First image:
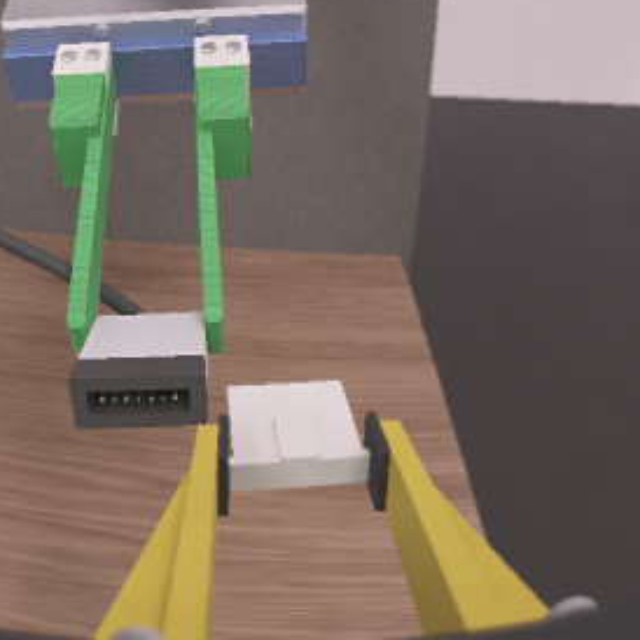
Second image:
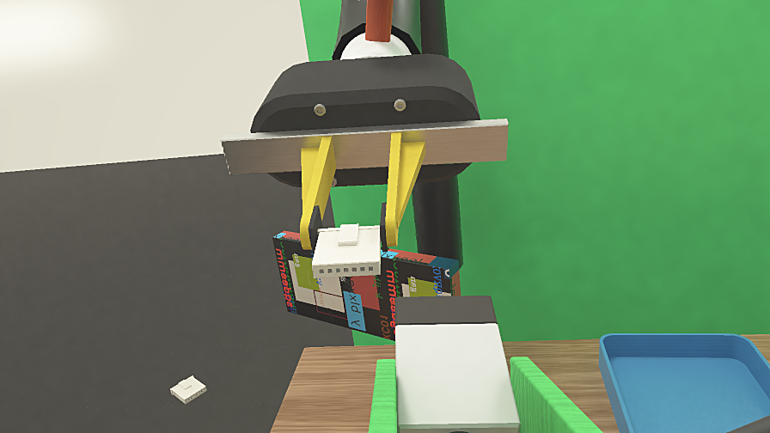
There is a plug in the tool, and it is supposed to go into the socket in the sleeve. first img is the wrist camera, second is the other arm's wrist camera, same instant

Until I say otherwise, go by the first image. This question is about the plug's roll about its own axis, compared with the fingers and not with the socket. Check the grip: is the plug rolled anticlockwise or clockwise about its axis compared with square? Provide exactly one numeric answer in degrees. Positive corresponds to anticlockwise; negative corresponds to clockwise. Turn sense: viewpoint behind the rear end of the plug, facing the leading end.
1
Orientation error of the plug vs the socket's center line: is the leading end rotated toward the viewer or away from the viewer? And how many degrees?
Toward, 10°
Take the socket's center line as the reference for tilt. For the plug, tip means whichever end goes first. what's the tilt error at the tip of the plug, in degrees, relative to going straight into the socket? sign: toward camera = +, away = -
+10°
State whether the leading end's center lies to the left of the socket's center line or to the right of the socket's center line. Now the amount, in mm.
Right, 27.9 mm
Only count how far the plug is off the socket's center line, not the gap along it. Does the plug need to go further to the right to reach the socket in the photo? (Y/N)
N
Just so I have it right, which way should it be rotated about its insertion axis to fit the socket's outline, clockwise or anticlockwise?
Anticlockwise
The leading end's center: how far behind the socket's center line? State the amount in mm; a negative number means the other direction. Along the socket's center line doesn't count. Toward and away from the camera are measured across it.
-7.2
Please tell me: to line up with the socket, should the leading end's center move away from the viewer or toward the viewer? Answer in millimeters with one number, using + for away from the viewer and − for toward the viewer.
7.2
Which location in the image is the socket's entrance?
(138, 402)
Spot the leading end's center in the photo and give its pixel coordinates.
(284, 394)
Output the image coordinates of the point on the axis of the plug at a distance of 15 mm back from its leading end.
(293, 441)
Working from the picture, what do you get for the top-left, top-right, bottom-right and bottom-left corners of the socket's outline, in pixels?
(85, 391), (189, 388), (191, 412), (88, 415)
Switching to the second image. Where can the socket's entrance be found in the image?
(442, 310)
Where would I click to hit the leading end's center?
(346, 270)
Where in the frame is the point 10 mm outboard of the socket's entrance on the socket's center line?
(439, 286)
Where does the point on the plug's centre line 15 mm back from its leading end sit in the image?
(349, 246)
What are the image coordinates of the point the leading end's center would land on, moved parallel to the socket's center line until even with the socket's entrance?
(343, 298)
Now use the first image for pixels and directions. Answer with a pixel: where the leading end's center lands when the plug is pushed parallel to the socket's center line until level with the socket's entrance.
(278, 370)
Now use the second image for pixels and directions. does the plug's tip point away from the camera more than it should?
no
